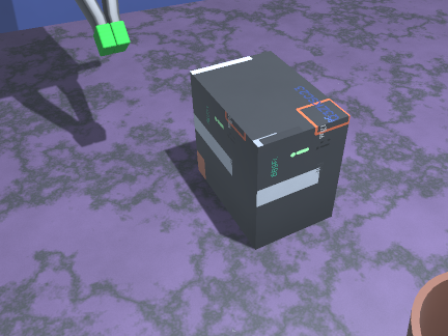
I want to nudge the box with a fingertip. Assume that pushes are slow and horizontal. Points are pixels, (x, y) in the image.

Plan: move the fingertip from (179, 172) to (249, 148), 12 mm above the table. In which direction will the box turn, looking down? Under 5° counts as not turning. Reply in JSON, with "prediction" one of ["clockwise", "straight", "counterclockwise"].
{"prediction": "clockwise"}
